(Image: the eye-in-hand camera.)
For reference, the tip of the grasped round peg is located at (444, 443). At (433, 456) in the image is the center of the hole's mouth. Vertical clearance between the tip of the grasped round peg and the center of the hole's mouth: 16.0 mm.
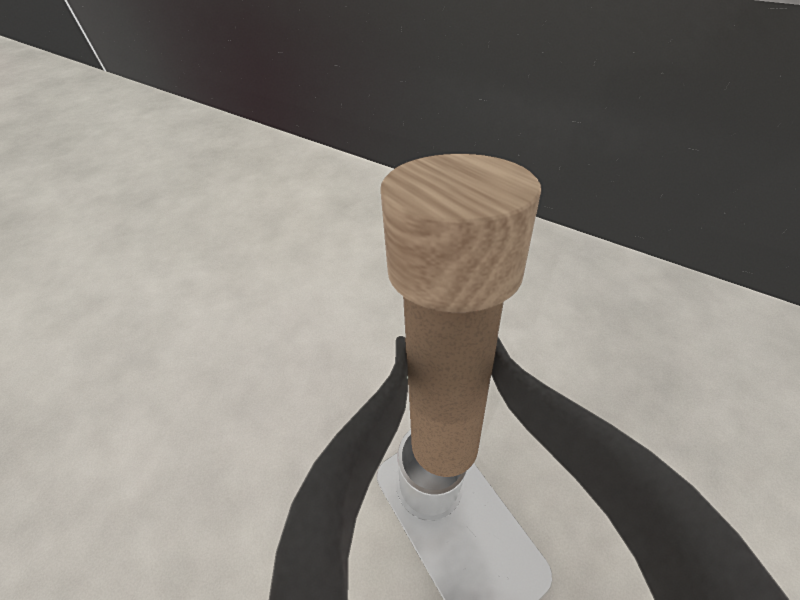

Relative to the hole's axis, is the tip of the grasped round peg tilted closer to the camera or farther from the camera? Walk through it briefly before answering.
If it were straight, the grasped round peg would be seen about 20° from end-on
It's seen about 29° from end-on
Its tail end leans 29 - 20 = 9° farther from the camera, so its tip points closer to the camera
Answer: Closer
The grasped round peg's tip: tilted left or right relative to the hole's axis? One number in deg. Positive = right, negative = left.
4
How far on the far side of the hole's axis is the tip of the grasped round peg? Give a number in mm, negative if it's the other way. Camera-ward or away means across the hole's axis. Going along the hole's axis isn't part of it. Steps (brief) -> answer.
Tip at (444, 443), hole at (433, 456)
Gap along the axis ≈ 16.0 mm
Pushed straight in, it lands at (442, 455)
Its miss has a component of 2.3 px farther from the camera
Scale that way ≈ 2.27 px/mm
Offset = 2.3 / 2.27 = 1.0 mm
Answer: 1.0
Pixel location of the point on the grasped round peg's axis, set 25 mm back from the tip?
(446, 409)
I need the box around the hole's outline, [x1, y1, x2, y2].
[402, 425, 464, 490]
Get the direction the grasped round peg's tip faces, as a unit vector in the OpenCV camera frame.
[0.05, 0.76, 0.65]
